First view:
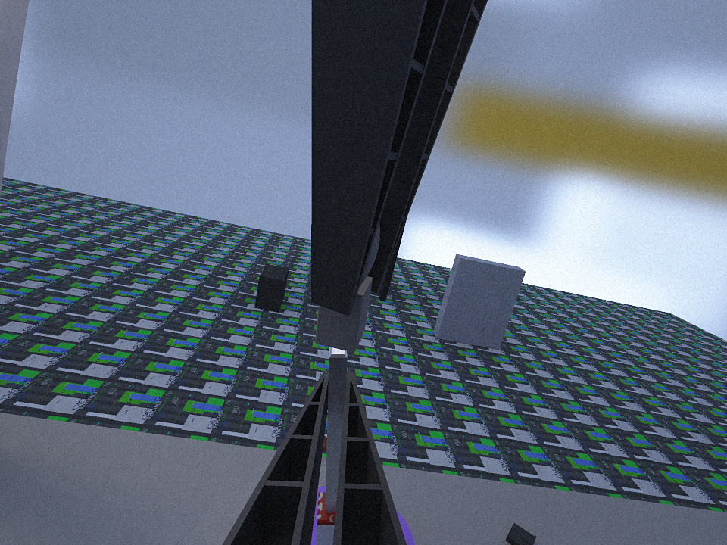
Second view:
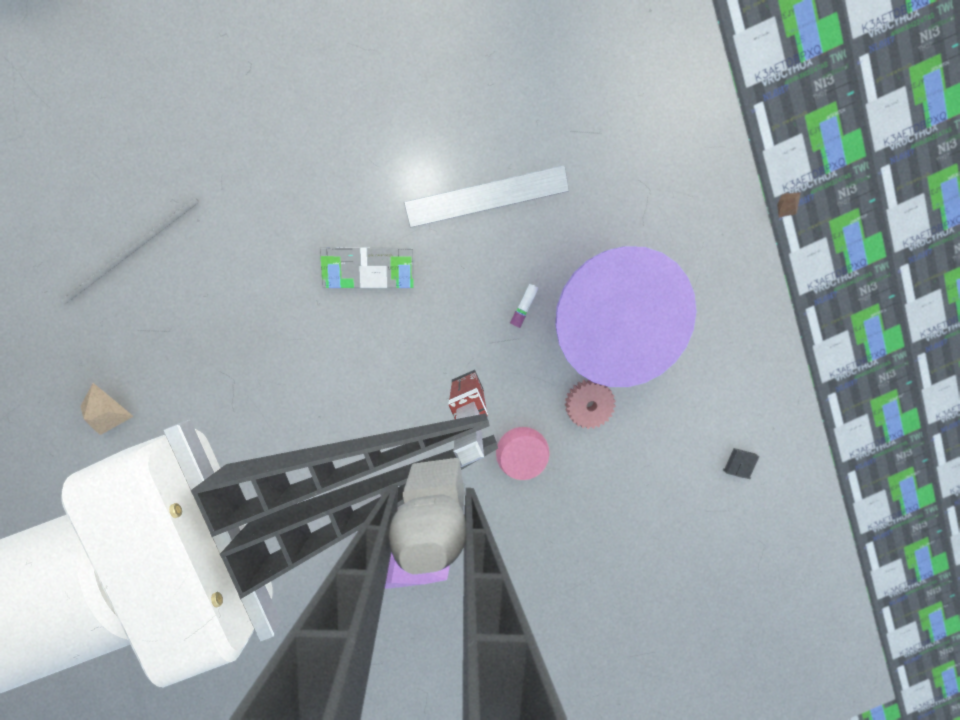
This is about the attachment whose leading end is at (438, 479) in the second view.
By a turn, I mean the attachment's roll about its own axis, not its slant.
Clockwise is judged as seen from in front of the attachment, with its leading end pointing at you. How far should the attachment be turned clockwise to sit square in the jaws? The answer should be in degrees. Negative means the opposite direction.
-11.5

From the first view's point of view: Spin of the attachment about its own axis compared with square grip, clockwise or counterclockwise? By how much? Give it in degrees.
11.5° counterclockwise
